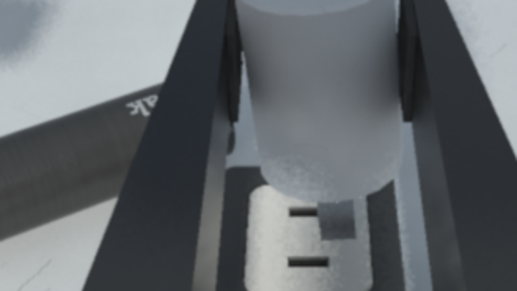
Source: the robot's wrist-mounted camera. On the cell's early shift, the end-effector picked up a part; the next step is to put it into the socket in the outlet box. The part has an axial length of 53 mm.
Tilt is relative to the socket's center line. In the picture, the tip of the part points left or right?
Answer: right
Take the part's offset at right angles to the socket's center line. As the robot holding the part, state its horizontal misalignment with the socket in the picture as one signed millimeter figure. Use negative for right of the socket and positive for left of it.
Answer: -5.4 mm
